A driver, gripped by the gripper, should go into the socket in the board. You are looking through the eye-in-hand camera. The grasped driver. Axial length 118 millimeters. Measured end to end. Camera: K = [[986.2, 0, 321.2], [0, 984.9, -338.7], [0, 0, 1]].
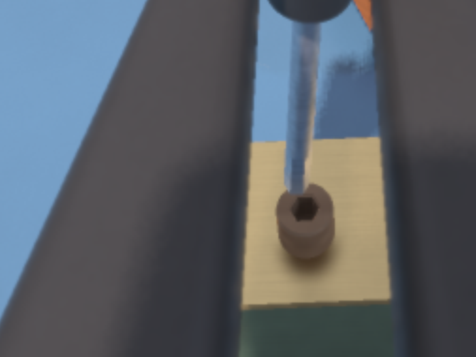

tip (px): [296, 184]
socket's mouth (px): [304, 207]
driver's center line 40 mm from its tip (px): [306, 23]
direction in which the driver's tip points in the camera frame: [-0.05, 0.84, 0.53]
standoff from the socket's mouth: 11.2 mm
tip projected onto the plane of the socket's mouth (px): [300, 228]

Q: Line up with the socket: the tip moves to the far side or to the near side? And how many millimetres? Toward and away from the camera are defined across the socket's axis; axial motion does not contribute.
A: far side, 3.7 mm

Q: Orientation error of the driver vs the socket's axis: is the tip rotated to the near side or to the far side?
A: far side

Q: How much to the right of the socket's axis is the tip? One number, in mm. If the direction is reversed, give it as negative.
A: -1.0

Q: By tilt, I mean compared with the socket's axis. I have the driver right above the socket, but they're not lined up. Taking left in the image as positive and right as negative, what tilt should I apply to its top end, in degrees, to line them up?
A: 5.0°

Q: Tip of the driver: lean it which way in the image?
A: Right
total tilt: 8.4 degrees
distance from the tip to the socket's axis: 3.8 mm
